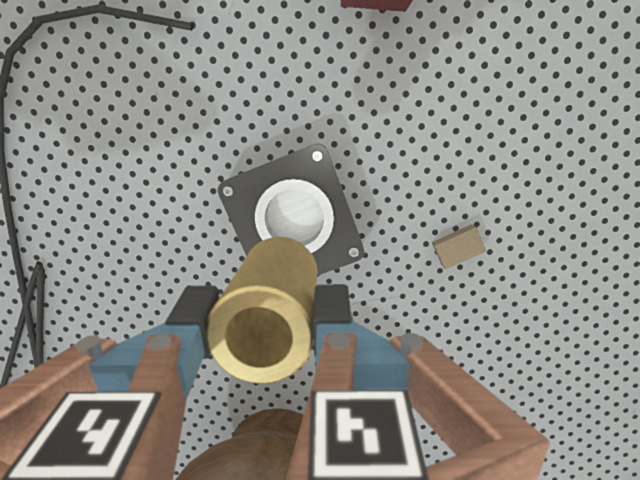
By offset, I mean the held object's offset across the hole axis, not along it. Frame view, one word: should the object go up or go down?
up
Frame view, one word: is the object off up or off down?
down
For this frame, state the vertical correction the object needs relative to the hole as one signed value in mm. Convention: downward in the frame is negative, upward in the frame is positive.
+6 mm
